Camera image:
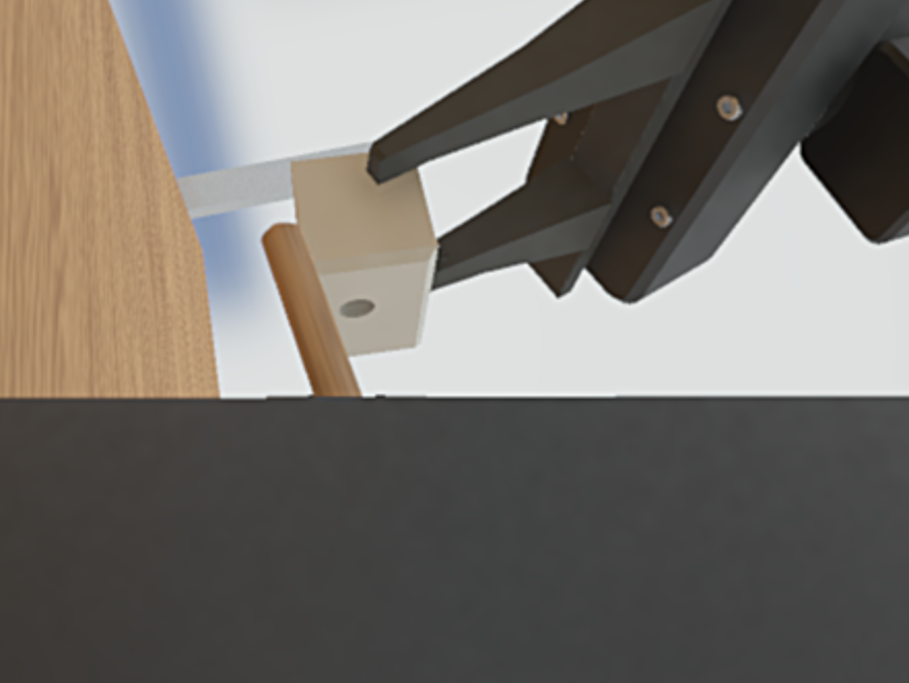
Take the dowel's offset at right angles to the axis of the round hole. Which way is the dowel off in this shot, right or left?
It's off to the left.

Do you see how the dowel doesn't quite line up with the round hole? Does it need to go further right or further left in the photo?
It needs to go further right.

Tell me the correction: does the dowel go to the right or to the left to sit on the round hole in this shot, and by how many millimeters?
To the right, 10.1 millimeters

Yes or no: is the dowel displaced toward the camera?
Yes

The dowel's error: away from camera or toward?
Toward the camera.

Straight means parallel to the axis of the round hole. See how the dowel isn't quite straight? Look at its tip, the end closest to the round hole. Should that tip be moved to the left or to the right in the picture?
Right
